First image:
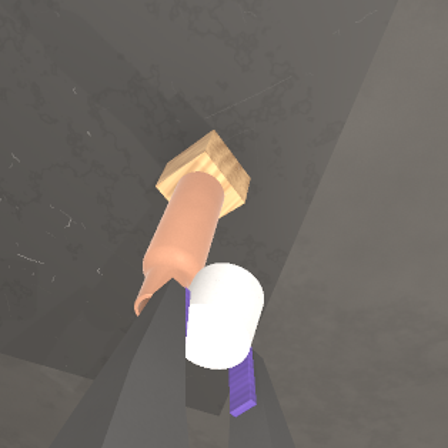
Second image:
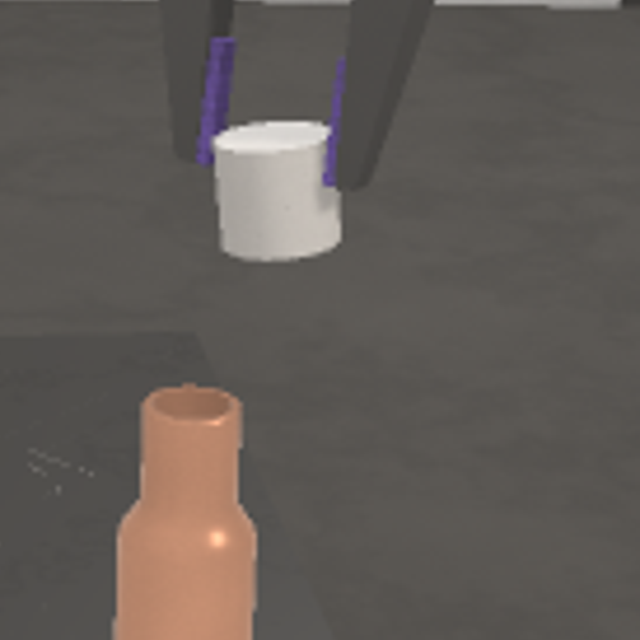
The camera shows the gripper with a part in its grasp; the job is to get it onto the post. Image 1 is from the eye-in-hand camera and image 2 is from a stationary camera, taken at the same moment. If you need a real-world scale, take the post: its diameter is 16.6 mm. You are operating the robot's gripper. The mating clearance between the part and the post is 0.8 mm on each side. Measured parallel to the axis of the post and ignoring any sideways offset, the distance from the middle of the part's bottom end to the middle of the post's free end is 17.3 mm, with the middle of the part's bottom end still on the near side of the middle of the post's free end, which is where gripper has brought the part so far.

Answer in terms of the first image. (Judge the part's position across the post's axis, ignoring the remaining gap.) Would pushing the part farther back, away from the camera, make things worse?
No
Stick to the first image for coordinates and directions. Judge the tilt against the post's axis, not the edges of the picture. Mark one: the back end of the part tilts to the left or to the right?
left
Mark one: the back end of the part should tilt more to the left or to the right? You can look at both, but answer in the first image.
right
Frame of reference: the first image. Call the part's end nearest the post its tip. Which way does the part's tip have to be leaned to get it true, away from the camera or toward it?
Toward
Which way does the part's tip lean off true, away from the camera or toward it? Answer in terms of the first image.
Away
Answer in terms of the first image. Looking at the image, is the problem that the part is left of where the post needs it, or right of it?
It's right of it.
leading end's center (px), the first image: (227, 294)
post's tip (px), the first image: (156, 311)
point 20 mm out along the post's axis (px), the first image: (141, 352)
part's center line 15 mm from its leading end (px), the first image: (213, 326)
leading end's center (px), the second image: (281, 243)
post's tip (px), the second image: (192, 403)
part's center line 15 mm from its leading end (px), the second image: (275, 162)
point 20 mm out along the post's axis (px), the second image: (196, 293)
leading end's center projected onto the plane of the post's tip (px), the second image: (277, 333)
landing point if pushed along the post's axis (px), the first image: (235, 259)
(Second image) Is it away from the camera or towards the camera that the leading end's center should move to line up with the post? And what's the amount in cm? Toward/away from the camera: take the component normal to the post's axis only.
towards, 3.5 cm
